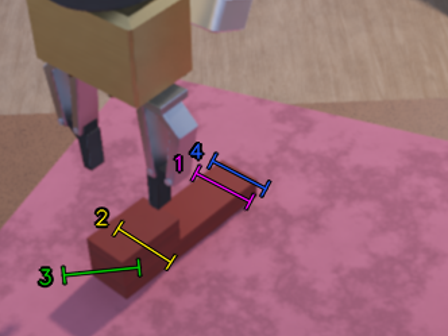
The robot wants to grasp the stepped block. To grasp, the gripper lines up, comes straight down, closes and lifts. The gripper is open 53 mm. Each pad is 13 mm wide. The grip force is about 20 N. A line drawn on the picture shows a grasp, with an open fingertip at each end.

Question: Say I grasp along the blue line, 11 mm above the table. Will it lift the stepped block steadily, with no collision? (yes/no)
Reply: yes
